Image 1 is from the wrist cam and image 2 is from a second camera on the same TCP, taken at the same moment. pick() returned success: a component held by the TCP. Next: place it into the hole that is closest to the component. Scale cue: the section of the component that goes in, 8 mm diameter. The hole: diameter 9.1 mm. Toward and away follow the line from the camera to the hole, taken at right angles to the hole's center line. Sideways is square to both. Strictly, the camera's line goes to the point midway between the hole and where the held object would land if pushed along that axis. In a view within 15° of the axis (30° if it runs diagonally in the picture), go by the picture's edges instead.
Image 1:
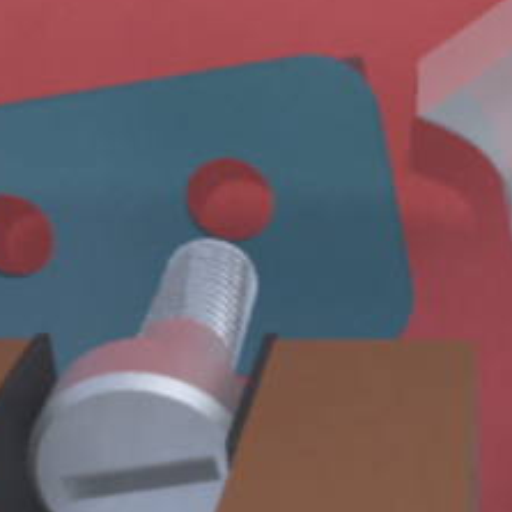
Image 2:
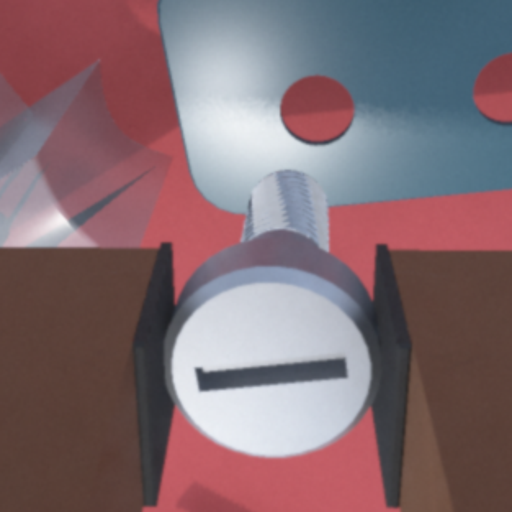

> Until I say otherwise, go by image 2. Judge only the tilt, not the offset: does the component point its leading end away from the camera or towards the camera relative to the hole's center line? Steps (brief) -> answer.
Leading end at [288, 206]
30 mm back along its center line: [272, 362]
If it were straight, that would be at [265, 402]
The difference has a component of 38.6 px towards the camera
At about 11.25 px/mm, that's 38.6 / 11.25 = 3.4 mm
Its tail end leans asin(3.4 / 30) = 7° that way, so its leading end points away from the camera
=> Away
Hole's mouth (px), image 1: [228, 200]
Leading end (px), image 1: [212, 279]
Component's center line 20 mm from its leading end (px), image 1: [171, 393]
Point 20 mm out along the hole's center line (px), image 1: [198, 258]
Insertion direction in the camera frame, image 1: [-0.04, -0.40, 0.91]
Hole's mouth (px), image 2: [316, 111]
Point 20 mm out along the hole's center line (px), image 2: [311, 185]
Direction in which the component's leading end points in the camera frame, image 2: [0.04, -0.42, 0.91]
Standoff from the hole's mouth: 25.3 mm
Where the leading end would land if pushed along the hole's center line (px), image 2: [299, 109]
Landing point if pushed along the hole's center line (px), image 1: [248, 202]

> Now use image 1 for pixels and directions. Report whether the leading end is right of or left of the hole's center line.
Right

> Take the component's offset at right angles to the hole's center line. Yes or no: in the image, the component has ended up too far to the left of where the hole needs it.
No

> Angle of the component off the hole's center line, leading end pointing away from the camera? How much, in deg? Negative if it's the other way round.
-6

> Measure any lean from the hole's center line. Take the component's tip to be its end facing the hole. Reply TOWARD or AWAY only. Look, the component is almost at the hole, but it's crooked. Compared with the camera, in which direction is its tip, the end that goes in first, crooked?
TOWARD
